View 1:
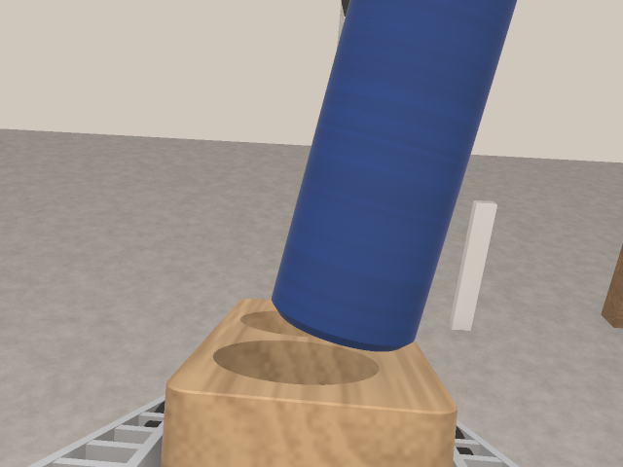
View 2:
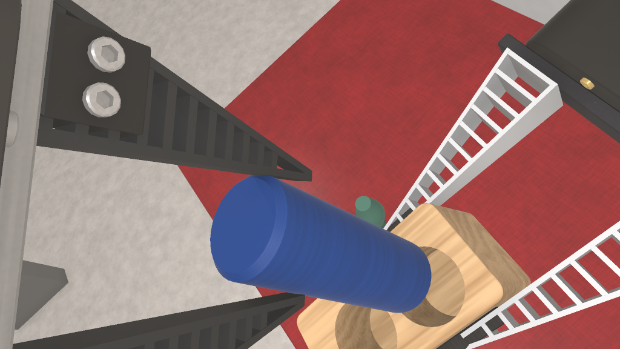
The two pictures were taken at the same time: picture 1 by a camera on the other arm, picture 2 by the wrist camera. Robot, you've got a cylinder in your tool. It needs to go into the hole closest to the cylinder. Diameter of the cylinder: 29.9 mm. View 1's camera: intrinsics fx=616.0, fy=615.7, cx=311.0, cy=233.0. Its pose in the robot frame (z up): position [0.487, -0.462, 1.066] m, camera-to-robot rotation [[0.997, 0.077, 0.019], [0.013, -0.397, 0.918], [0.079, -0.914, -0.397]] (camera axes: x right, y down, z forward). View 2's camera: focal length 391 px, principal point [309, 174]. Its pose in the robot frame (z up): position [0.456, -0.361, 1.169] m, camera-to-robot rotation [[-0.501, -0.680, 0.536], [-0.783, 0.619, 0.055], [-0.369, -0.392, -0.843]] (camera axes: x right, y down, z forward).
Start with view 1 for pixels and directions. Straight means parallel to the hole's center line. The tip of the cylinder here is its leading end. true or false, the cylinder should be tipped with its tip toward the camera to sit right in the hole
true
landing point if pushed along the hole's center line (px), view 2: [406, 275]
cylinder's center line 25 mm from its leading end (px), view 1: [374, 206]
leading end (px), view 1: [340, 325]
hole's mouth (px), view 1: [296, 359]
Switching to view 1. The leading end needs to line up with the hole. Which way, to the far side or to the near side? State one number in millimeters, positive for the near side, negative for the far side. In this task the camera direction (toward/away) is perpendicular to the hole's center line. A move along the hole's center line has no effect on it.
4
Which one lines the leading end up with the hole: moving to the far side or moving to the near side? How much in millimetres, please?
4 mm to the near side
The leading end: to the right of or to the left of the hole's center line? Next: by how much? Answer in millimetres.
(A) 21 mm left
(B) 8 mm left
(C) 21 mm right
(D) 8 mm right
D
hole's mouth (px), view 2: [425, 285]
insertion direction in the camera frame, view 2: [0.62, 0.15, 0.77]
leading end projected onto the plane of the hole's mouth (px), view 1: [337, 358]
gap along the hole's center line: 7 mm
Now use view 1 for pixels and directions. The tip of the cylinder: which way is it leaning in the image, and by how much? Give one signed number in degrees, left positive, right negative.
10.6°
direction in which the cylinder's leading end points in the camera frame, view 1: [-0.26, 0.96, 0.14]
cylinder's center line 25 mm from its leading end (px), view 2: [367, 265]
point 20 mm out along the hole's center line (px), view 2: [404, 289]
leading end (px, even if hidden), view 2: [399, 275]
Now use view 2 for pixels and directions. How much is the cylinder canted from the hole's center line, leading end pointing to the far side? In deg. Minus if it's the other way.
-0.4
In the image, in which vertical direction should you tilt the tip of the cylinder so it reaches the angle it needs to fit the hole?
Up
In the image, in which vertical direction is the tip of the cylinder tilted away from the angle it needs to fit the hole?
Down
